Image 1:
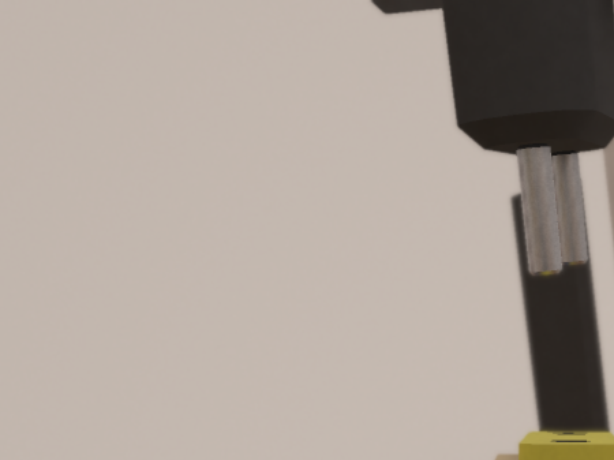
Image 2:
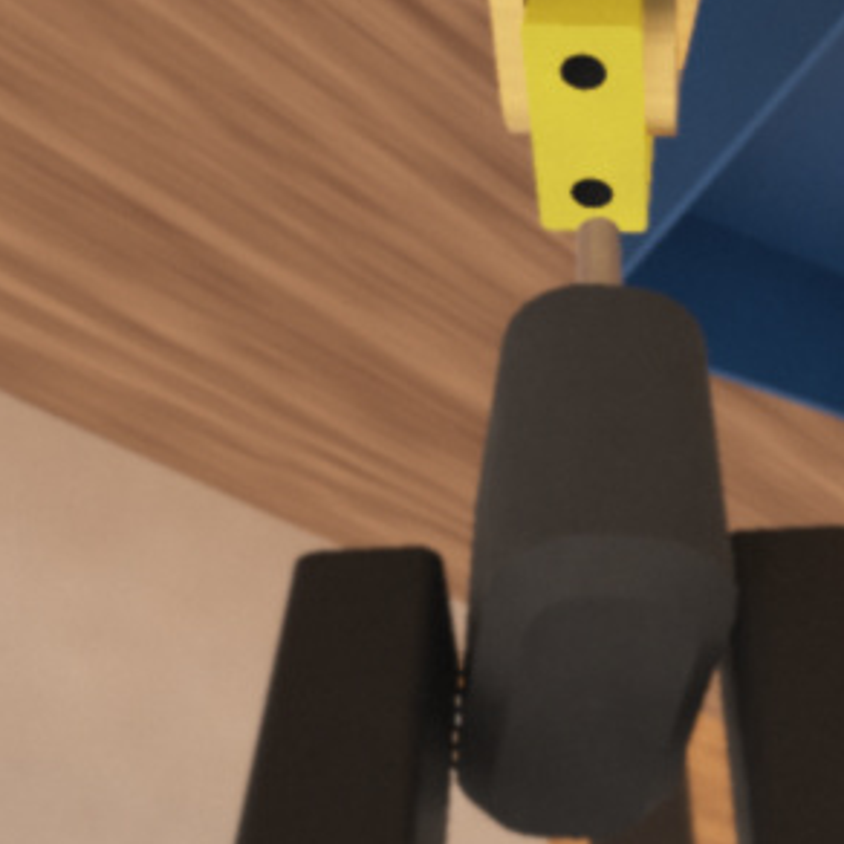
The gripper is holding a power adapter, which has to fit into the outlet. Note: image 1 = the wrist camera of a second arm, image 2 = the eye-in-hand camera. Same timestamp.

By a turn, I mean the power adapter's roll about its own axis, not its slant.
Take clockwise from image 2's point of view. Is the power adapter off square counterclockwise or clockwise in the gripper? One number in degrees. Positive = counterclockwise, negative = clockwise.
-12
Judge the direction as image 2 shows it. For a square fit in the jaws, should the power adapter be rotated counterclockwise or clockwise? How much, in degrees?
Counterclockwise, 12 deg
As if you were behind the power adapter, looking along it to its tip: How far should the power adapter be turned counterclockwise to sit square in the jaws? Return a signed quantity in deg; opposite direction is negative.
+12
